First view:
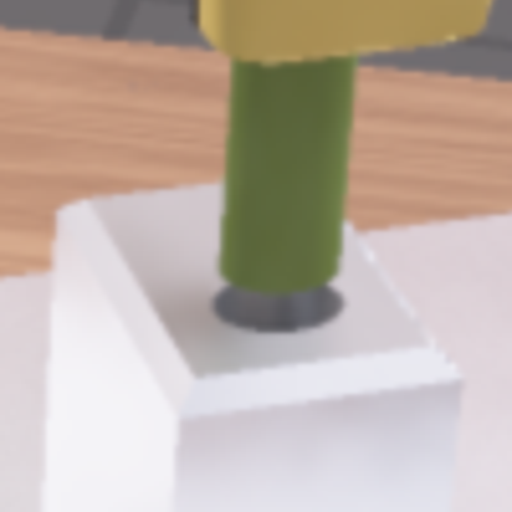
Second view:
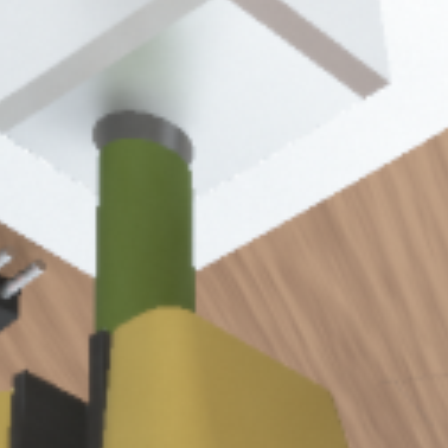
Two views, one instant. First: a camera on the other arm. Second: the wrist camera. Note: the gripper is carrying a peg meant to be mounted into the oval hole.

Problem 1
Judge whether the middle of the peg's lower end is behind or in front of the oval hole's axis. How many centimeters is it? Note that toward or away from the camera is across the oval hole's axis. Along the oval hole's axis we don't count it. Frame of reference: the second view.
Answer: in front, 0.02 cm
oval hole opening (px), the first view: [278, 303]
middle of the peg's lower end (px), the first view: [279, 268]
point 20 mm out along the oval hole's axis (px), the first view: [296, 49]
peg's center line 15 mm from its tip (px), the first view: [293, 77]
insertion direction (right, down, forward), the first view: [-0.02, 0.93, 0.38]
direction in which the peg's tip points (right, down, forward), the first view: [-0.02, 0.92, 0.38]
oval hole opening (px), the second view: [143, 144]
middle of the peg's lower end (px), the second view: [145, 168]
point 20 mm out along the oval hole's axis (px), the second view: [143, 346]
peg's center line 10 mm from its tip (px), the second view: [145, 267]
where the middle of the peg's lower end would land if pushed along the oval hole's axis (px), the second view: [145, 143]
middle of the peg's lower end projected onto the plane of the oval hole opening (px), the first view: [276, 301]
